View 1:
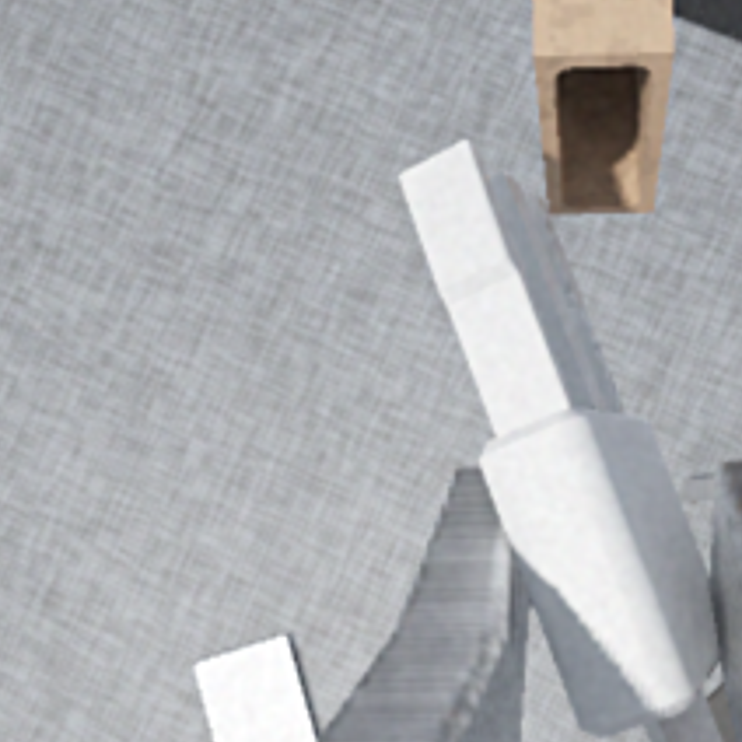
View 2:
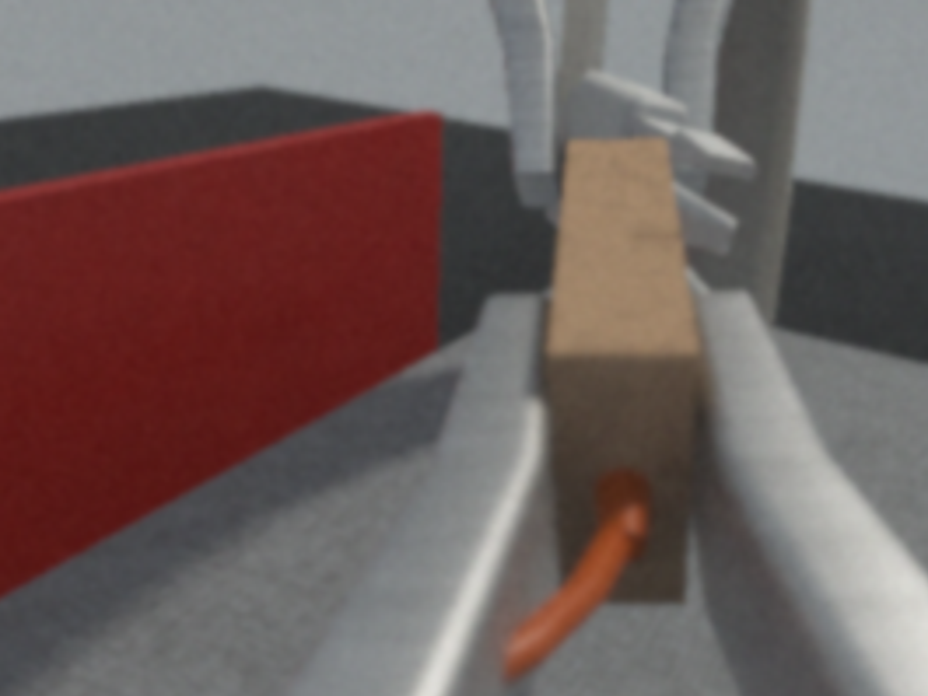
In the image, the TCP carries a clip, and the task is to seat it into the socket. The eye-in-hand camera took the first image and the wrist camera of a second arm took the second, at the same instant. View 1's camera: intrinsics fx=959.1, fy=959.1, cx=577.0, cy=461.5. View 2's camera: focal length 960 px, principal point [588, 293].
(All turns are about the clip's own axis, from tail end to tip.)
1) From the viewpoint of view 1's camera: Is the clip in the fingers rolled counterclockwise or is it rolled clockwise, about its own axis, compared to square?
Counterclockwise
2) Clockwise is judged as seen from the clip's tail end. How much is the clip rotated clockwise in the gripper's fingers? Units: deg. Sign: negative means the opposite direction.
-17.0
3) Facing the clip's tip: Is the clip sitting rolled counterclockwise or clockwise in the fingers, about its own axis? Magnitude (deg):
17.0 deg clockwise
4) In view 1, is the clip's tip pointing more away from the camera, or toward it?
Away
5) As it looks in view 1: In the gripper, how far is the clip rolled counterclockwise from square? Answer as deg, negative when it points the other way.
17.0
